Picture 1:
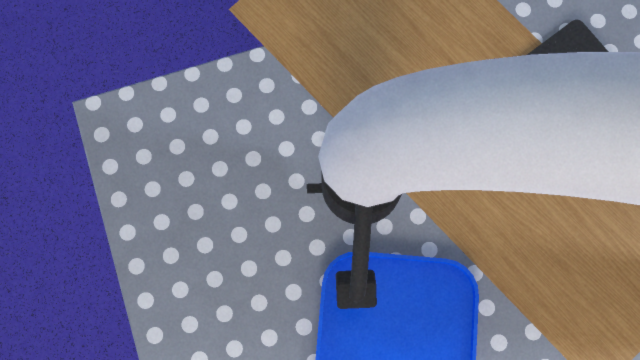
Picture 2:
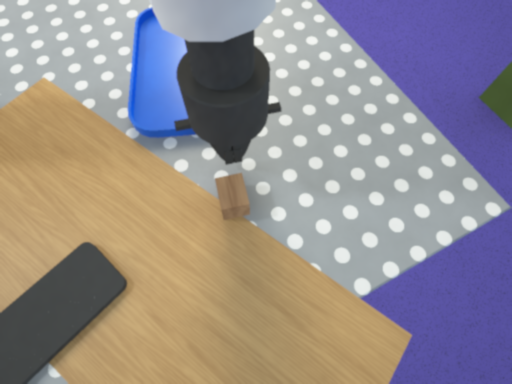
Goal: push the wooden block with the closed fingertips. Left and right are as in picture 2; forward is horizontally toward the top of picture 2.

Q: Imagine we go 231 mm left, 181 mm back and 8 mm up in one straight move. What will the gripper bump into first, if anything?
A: Nothing
